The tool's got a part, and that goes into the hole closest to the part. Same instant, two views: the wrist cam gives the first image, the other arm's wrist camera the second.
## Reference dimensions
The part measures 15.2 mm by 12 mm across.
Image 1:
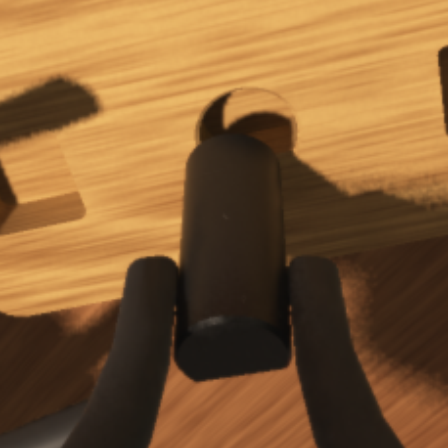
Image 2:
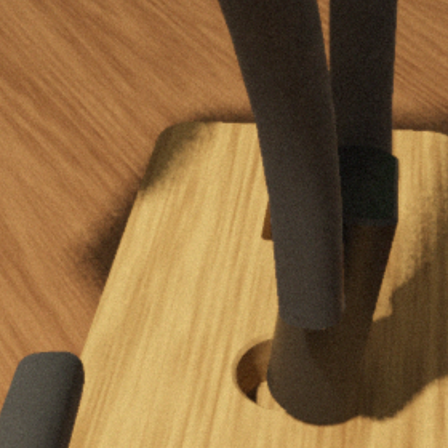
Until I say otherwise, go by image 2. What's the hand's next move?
Swing the part's back end 8° left and 3° to the far side, pivoting on its tip. Shift the part 0.0044 m left and 0.0041 m to the far side. Then slide it straight in.
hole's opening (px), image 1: (248,136)
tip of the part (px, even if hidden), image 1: (232,169)
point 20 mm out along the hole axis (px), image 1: (252,205)
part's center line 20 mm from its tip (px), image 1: (232,258)
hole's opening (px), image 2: (288,369)
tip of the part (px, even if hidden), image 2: (318,384)
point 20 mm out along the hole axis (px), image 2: (286,265)
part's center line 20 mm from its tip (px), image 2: (340,286)
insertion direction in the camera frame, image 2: [0.02, 0.75, 0.67]
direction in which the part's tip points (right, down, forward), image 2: [-0.11, 0.70, 0.70]
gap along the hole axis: 0.0009 m
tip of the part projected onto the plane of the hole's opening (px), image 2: (317,389)
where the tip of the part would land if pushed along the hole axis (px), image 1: (232,166)
